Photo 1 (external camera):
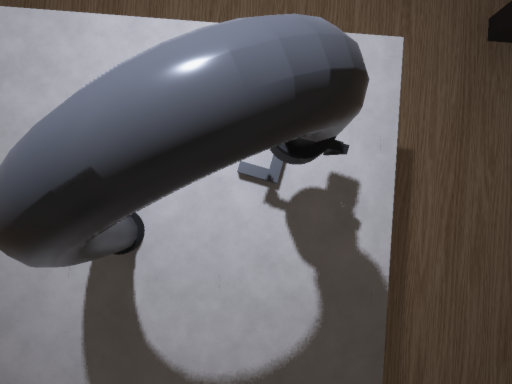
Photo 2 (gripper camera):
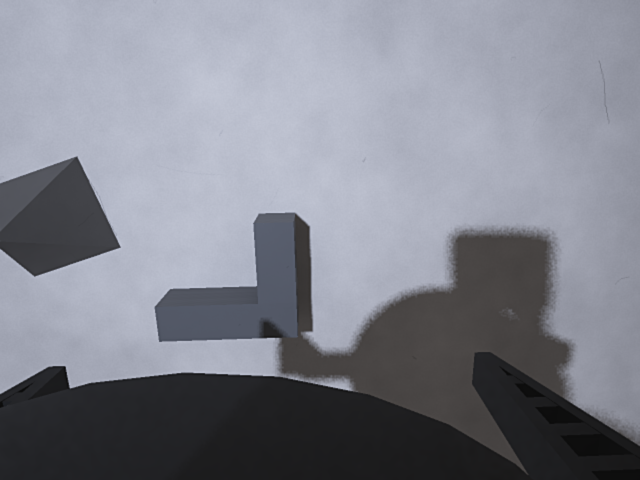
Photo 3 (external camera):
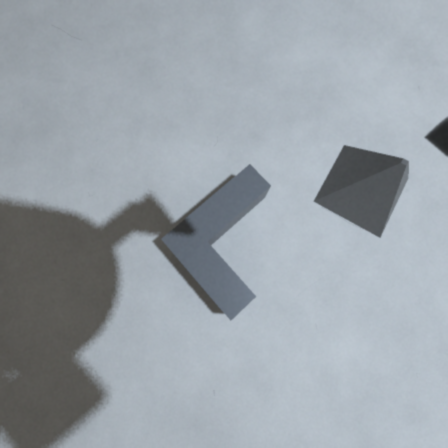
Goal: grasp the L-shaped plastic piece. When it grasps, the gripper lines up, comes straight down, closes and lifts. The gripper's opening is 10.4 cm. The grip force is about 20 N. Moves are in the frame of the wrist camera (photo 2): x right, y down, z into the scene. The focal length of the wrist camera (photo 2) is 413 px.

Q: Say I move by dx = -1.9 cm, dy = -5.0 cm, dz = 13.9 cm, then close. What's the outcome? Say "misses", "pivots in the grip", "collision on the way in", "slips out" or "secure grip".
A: secure grip

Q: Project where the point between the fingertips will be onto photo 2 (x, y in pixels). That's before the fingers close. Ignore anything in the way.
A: (268, 213)
